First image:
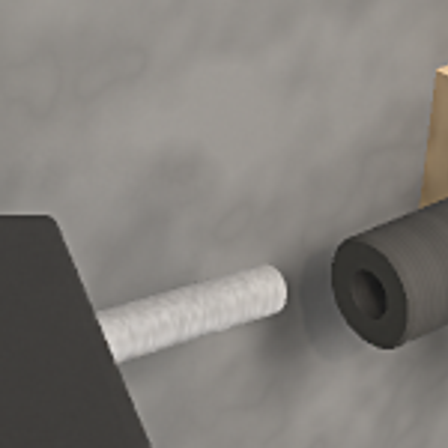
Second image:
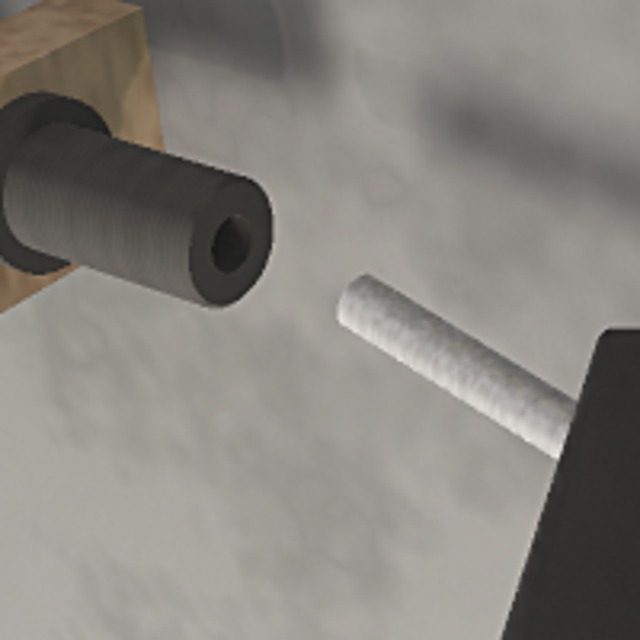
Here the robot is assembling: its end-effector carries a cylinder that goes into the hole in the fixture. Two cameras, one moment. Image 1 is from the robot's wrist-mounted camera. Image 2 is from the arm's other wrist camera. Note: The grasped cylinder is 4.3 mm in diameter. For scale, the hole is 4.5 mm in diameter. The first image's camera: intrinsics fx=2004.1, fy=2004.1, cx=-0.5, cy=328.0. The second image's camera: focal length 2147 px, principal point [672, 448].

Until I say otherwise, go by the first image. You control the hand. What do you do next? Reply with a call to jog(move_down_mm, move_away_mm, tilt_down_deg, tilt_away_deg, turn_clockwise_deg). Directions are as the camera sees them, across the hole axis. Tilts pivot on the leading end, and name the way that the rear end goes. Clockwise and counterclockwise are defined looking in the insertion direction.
jog(3.7, 0.4, 4, 11, 0)
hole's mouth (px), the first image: [368, 294]
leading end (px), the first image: [266, 289]
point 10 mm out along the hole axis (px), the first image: [280, 332]
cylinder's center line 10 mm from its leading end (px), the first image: [183, 314]
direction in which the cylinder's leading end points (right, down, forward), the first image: [0.75, -0.21, 0.62]
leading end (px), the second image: [357, 300]
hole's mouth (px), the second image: [232, 244]
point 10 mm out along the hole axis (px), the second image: [336, 277]
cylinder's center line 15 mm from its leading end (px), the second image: [507, 393]
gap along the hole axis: 10 mm
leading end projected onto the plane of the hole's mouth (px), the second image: [256, 267]
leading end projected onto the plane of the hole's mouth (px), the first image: [354, 253]
